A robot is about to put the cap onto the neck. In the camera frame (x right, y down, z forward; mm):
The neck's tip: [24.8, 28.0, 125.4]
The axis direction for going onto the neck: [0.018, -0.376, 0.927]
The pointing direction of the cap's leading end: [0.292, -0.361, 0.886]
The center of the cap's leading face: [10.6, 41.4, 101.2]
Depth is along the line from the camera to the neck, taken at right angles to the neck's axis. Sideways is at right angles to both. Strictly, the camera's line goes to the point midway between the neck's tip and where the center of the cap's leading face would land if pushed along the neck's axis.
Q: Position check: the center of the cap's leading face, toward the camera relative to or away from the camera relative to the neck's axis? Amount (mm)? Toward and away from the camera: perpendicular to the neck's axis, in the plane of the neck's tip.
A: away, 0.3 mm
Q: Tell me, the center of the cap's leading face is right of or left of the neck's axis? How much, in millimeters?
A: left, 14.1 mm
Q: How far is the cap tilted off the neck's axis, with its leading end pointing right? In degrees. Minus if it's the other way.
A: +16
